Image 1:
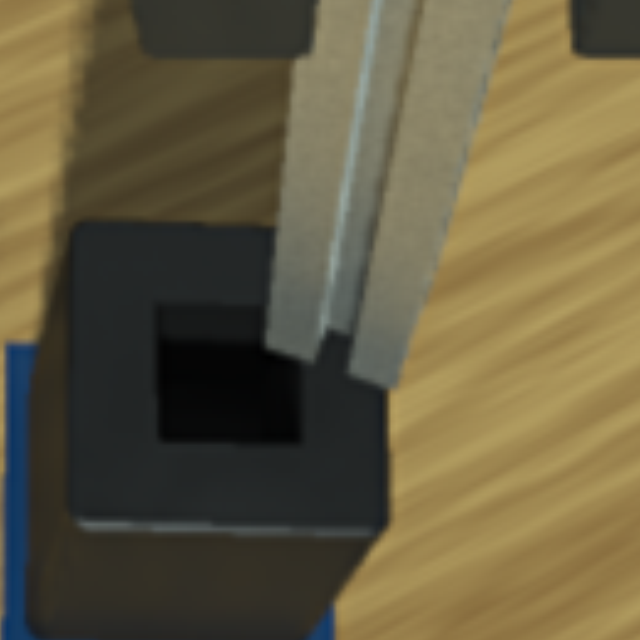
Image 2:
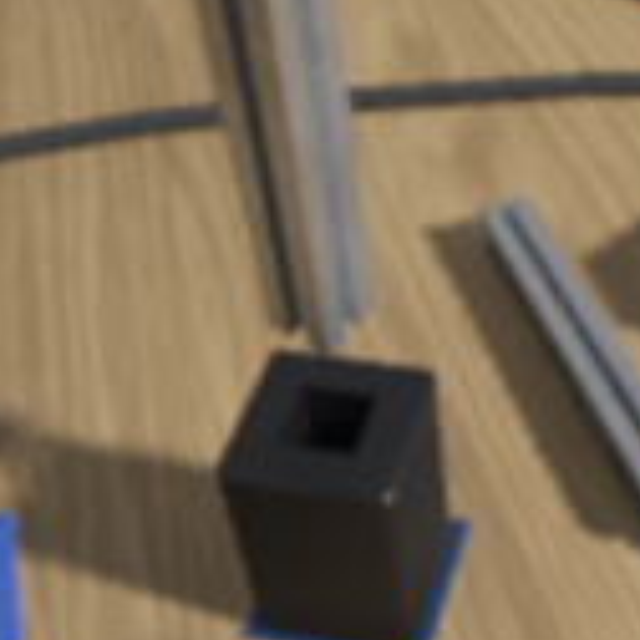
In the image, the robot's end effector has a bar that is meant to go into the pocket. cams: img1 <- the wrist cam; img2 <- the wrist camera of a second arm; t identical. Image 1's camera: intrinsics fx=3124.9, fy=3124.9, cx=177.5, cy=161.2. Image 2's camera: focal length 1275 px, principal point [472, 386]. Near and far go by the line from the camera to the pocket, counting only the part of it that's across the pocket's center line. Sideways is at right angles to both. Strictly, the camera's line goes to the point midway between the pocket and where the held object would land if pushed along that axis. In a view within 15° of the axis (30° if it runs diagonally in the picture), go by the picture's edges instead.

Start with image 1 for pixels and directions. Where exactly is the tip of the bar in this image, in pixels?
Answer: [352, 305]
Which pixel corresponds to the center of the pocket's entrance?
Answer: [229, 373]
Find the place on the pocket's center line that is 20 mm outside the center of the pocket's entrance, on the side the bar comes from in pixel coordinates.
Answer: [269, 284]
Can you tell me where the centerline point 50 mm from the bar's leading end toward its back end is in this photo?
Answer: [398, 72]
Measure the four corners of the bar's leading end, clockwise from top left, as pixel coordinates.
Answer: [309, 222], [438, 265], [396, 390], [265, 346]
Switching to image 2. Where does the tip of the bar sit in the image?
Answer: [321, 317]
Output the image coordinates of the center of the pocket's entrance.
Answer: [327, 419]
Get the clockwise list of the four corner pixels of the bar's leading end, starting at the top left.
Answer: [313, 277], [373, 308], [329, 358], [268, 326]
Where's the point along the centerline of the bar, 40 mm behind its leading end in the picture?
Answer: [281, 84]
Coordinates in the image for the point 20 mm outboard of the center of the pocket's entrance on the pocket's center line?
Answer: [306, 311]
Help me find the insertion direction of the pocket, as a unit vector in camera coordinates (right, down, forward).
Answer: [0.05, 0.69, 0.72]
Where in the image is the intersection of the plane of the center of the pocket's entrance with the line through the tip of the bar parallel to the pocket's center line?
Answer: [333, 379]
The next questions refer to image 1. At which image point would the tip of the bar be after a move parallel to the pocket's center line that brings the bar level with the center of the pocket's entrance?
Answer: [324, 357]
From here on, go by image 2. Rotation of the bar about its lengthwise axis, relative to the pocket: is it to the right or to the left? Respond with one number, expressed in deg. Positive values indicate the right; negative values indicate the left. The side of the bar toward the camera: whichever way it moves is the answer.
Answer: -19.4
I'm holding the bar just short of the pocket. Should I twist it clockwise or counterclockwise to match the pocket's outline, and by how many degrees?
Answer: Counterclockwise, 19.4 degrees.
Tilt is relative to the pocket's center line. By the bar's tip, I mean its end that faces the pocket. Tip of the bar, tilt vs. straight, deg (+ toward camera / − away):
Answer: -8.3°
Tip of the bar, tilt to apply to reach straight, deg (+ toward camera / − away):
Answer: 8.3°
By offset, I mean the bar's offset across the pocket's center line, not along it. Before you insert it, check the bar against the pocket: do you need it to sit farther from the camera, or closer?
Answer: Closer
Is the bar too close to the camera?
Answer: No.
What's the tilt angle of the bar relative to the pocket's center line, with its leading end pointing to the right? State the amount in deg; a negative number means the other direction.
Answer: -0.3
